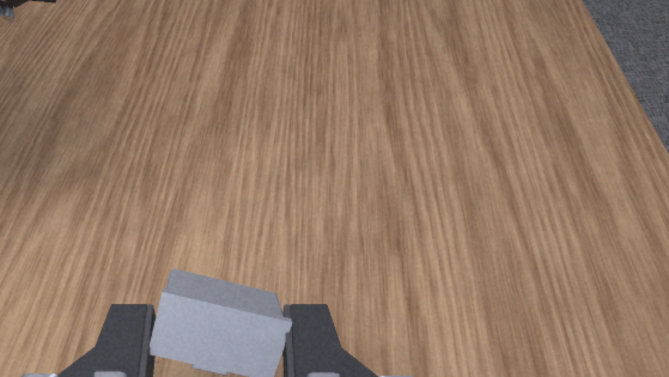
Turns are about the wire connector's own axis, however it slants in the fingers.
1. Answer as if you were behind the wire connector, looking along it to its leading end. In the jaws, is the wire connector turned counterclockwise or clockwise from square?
Clockwise
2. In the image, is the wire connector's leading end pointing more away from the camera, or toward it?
Away
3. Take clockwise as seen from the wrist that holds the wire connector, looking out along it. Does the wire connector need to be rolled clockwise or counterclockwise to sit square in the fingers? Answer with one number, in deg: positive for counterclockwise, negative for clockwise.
+15
